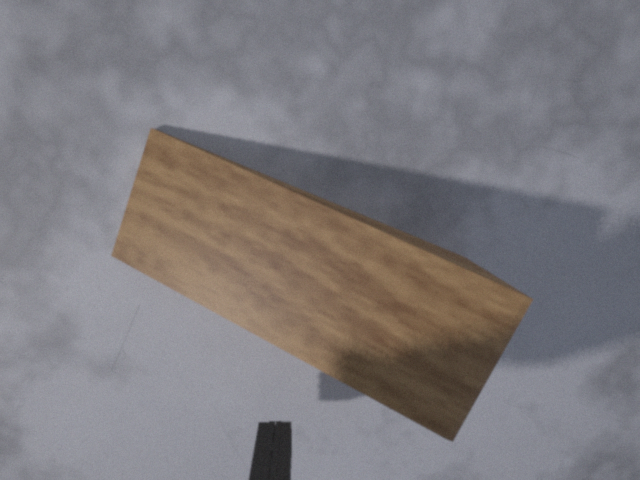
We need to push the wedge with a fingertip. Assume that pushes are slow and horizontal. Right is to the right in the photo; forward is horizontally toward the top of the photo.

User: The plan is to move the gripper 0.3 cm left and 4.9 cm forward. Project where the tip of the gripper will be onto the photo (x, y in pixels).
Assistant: [262, 301]

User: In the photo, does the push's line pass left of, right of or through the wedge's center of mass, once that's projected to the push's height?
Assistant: Left of it

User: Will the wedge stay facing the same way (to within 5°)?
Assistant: No

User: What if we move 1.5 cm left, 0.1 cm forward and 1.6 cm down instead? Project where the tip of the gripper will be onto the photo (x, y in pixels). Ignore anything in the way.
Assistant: [238, 403]

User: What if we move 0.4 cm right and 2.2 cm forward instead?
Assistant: [287, 377]
